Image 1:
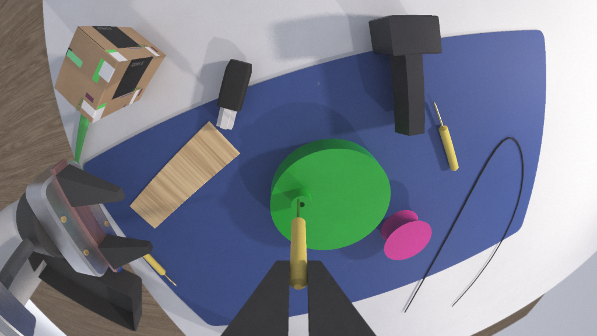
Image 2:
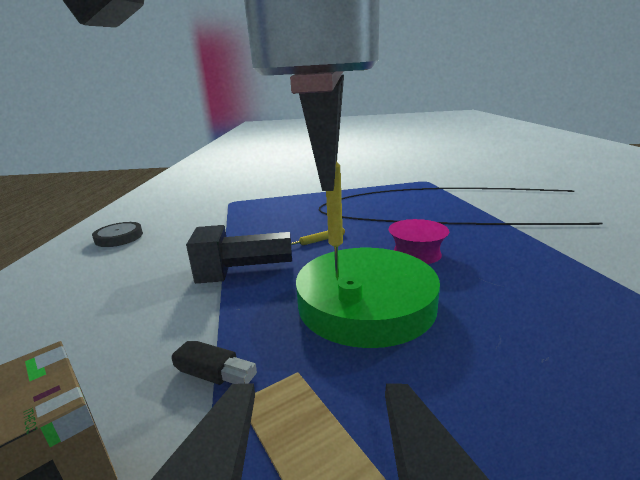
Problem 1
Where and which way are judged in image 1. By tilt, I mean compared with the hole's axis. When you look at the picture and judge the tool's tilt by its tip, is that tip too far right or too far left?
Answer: The tip is too far right.
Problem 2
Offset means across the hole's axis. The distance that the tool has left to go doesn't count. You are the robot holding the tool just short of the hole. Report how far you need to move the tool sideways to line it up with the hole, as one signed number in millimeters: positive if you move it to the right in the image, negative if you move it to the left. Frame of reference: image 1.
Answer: +1.6 mm
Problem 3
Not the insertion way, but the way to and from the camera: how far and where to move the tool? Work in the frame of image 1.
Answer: 8.0 mm farther from the camera
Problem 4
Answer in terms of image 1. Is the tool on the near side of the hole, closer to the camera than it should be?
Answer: Yes
